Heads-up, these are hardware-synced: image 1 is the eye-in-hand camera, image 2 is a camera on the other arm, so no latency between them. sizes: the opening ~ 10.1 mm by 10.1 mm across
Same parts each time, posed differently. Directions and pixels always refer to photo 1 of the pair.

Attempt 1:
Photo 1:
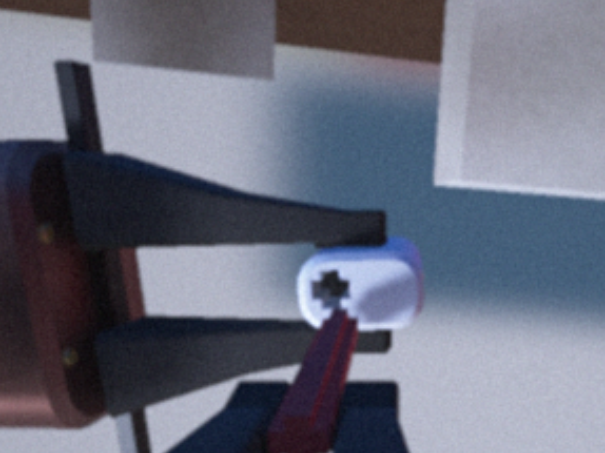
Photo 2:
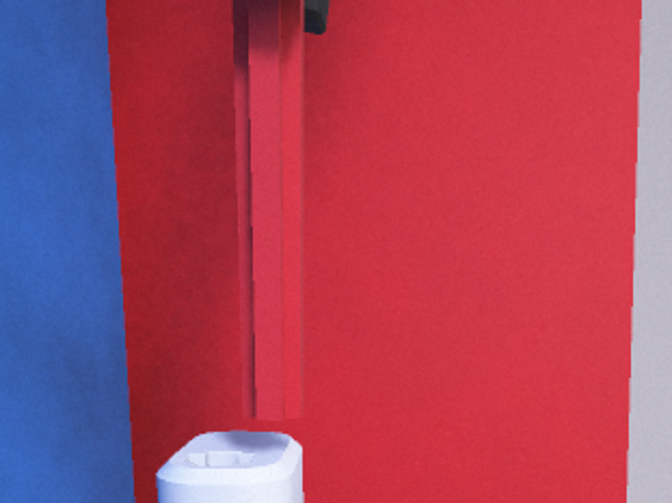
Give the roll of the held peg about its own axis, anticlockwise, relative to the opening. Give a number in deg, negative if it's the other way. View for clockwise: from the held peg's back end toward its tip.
-2
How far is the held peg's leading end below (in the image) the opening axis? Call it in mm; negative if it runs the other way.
8.3
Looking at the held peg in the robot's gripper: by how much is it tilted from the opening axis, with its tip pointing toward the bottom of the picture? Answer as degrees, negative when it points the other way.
-1
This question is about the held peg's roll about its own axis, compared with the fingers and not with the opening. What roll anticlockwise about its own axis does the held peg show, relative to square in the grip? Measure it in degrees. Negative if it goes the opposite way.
0
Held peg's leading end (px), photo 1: (341, 325)
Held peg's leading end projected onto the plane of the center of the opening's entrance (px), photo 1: (343, 320)

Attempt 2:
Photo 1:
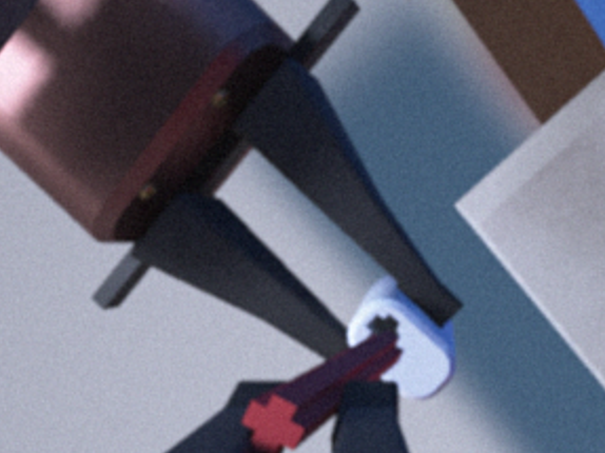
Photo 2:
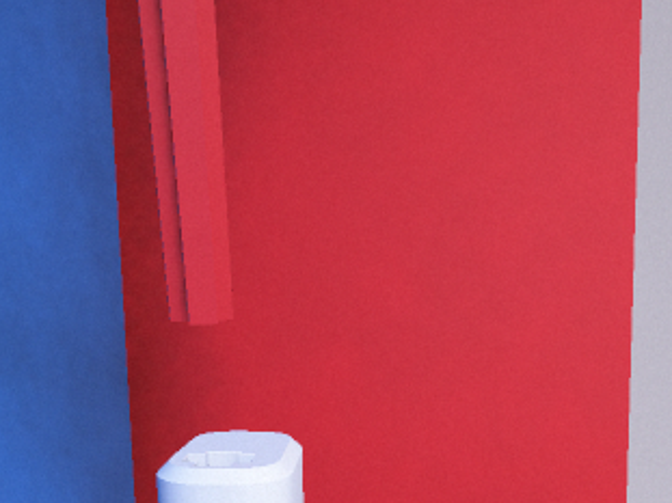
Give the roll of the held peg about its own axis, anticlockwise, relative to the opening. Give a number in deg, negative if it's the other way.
16
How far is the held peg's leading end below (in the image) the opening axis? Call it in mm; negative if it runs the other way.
-0.5
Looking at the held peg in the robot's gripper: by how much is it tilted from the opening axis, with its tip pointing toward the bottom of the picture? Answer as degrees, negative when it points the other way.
6
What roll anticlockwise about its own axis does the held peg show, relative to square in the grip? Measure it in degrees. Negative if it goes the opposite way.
-27
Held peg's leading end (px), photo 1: (386, 348)
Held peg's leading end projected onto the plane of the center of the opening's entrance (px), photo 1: (391, 330)

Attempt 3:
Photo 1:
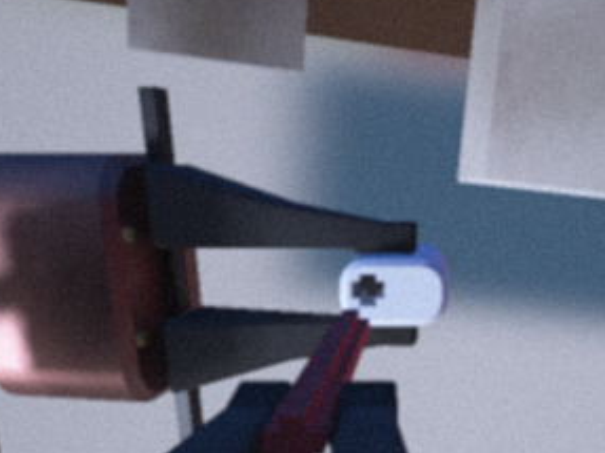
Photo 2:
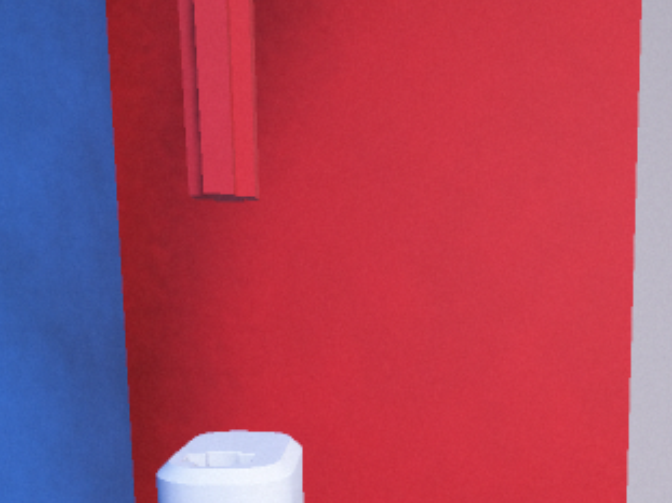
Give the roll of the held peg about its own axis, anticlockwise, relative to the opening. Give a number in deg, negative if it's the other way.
0
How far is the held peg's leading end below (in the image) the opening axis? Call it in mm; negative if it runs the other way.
2.8
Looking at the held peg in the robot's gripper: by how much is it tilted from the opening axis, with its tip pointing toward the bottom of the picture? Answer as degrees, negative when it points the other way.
0
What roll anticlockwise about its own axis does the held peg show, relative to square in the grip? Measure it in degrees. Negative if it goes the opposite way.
0
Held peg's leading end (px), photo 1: (352, 325)
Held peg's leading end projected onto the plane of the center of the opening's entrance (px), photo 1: (365, 299)
